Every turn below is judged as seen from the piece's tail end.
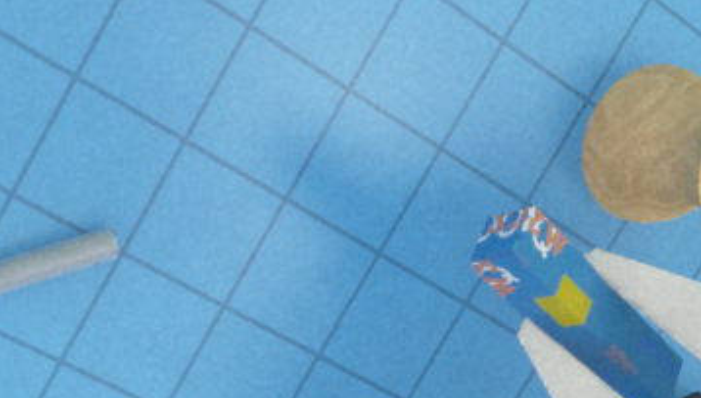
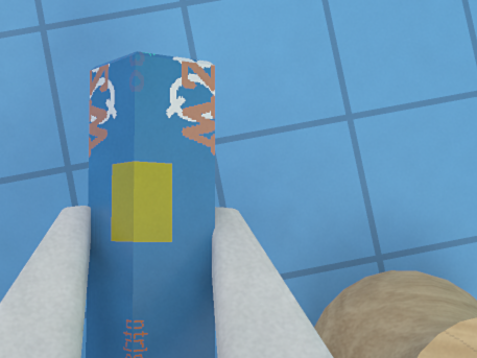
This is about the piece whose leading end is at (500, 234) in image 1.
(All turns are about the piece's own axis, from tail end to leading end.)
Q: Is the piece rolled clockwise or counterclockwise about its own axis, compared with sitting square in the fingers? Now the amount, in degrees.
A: 32° clockwise
